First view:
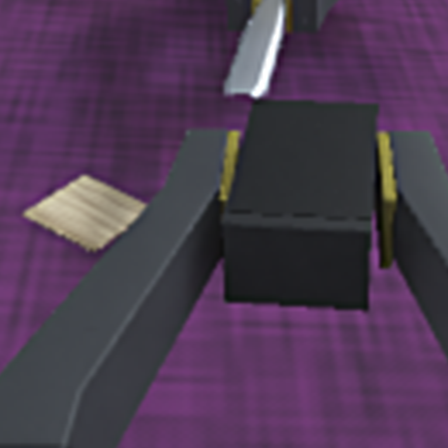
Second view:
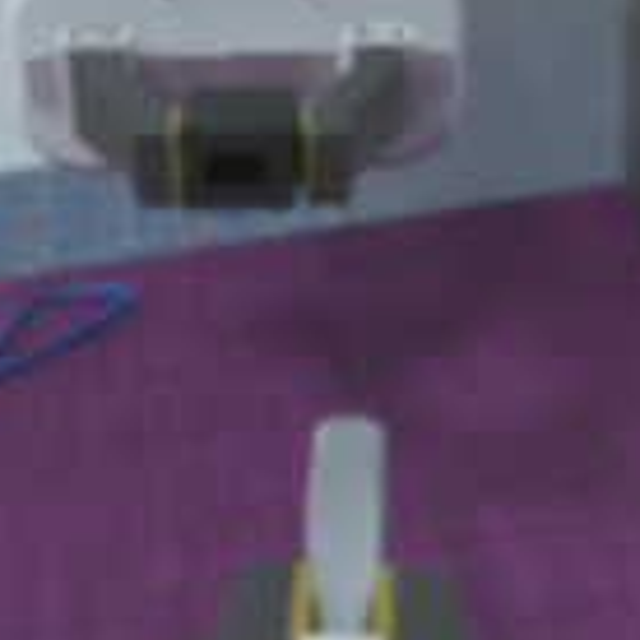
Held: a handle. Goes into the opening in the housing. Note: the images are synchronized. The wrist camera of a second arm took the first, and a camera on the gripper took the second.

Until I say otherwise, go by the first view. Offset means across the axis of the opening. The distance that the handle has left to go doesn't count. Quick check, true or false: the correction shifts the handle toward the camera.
True

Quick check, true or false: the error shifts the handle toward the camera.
False

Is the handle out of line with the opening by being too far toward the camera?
No

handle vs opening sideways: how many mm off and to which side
17 mm, left

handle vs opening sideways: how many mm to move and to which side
17 mm, right
